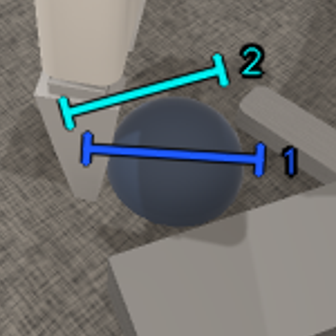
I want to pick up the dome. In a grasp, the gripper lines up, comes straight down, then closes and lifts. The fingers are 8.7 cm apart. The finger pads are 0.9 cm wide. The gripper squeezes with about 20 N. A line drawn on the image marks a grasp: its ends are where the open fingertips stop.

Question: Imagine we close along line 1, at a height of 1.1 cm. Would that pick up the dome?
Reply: Yes.
